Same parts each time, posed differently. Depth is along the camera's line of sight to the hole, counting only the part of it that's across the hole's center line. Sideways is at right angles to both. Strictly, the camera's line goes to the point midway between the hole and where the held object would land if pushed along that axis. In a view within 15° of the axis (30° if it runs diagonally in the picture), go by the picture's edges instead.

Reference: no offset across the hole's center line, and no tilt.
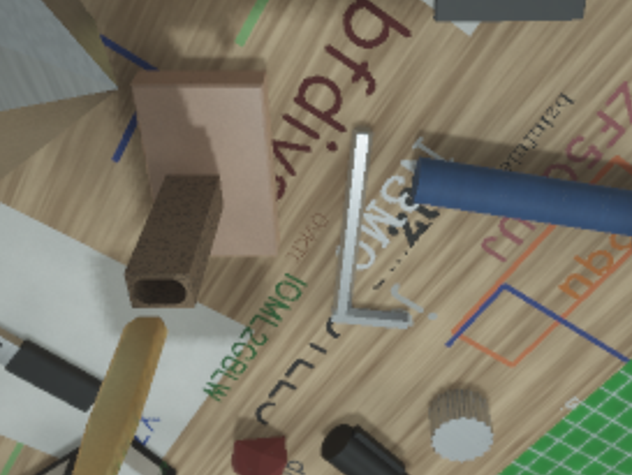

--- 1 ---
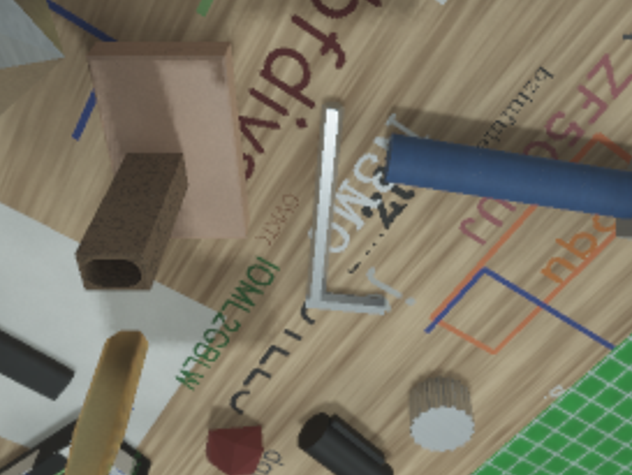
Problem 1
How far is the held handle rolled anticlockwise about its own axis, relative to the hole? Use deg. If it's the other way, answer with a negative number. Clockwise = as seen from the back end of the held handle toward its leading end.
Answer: 0

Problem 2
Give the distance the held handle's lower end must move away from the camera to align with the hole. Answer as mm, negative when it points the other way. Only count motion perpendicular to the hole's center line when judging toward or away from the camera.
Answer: -9.5

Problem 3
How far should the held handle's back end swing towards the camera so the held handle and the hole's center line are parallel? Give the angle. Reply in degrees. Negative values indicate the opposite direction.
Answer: -6

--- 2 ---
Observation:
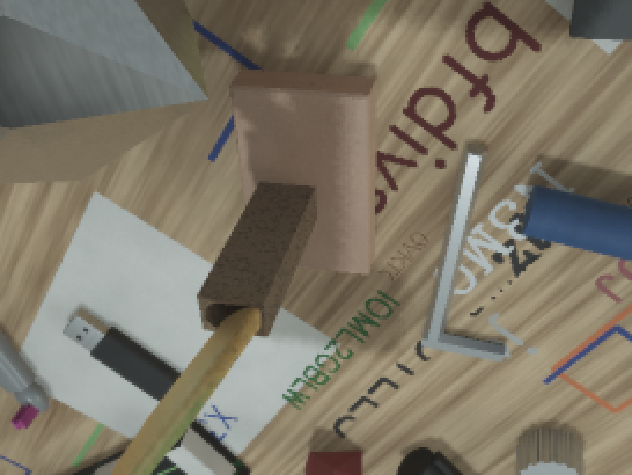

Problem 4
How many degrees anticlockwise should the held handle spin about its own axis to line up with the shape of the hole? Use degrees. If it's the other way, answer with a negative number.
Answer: -25

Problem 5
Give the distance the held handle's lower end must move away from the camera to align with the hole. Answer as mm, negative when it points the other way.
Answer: +4.4

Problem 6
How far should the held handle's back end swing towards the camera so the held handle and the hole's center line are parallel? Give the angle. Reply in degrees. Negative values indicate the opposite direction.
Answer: +7

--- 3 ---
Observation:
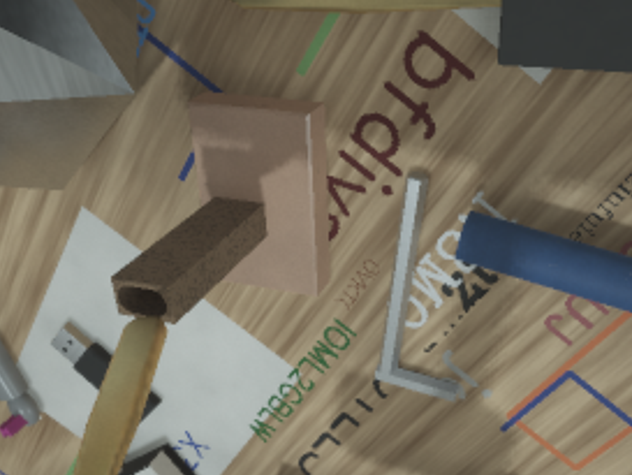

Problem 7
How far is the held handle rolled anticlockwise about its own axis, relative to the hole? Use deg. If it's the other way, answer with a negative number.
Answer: -1

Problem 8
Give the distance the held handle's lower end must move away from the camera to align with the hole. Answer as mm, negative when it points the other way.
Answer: +1.5

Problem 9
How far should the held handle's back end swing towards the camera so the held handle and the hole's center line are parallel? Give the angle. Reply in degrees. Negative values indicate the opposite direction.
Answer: -10

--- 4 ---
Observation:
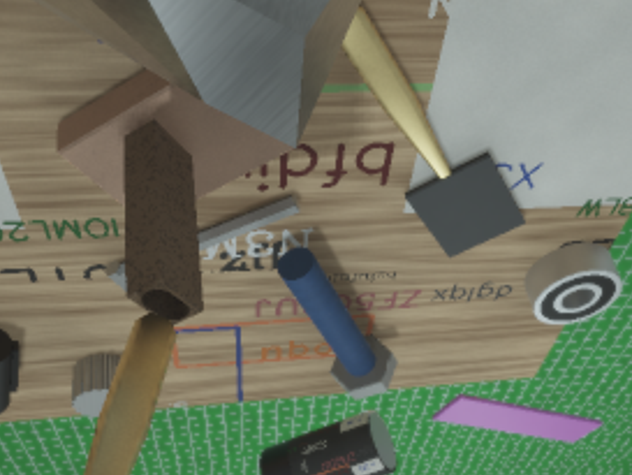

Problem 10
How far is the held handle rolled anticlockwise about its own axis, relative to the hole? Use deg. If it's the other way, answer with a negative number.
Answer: +32

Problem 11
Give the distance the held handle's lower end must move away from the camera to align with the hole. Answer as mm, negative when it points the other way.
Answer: -1.2

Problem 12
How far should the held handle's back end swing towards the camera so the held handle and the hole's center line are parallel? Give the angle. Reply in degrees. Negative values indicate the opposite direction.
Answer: -17

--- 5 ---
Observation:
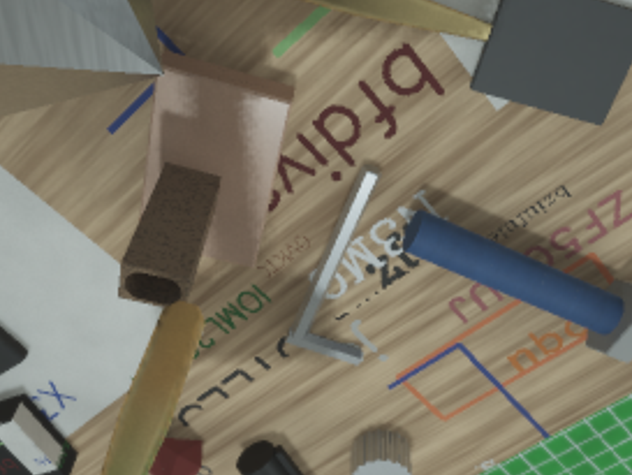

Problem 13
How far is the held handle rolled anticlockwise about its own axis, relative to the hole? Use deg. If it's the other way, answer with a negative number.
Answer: -2

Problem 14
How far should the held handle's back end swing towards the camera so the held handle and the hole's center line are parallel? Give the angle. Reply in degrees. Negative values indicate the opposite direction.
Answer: +6

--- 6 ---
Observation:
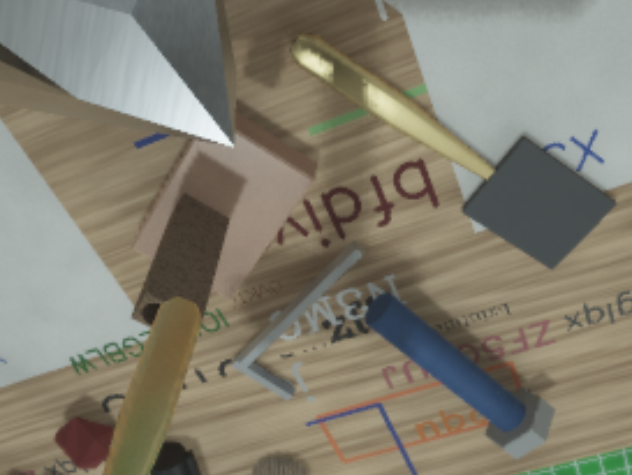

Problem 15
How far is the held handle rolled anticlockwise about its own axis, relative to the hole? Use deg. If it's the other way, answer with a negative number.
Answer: +10

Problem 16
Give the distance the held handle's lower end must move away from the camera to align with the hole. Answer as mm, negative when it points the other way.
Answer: +19.5

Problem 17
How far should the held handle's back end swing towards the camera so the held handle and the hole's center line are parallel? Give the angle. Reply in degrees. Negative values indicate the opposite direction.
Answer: +5

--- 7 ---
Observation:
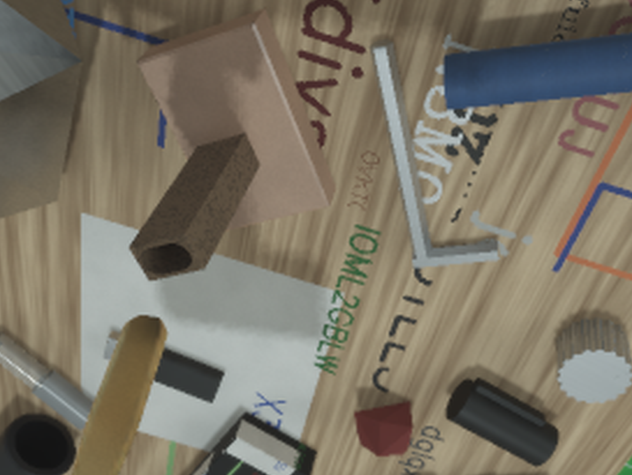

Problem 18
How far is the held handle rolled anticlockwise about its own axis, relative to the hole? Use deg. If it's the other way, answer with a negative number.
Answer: -31

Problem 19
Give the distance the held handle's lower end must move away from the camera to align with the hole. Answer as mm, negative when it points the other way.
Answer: -8.0

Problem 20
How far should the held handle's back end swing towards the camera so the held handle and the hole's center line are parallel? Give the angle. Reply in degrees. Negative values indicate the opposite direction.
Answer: -7
